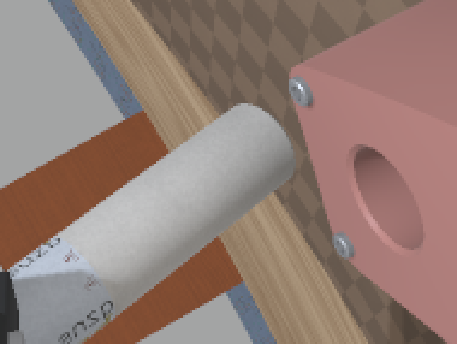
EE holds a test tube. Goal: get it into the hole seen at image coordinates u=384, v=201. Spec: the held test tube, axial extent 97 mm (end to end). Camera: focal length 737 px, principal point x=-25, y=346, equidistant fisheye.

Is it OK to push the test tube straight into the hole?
No. Swing the test tube's rear end 8° up in the image and 13° away from the camera, pivoting on its tip. Shift the test tube 20 mm down in the image and 27 mm towards the camera. Then guide it straight in.

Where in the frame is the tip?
x=264, y=140

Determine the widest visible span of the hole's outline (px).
115 px

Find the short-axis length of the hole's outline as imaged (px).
48 px

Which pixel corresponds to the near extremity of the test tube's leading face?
x=282, y=126

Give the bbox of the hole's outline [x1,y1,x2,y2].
[349, 149, 420, 252]

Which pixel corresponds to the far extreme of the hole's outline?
x=362, y=208

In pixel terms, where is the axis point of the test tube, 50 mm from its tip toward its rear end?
x=75, y=283

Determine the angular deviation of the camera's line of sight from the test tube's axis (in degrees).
56°

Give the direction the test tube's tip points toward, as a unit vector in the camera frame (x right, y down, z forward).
[0.80, -0.60, 0.11]

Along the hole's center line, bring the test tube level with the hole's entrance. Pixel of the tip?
x=280, y=132

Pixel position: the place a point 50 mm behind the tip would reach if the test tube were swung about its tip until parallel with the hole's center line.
x=49, y=260

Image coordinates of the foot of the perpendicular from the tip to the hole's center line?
x=366, y=211
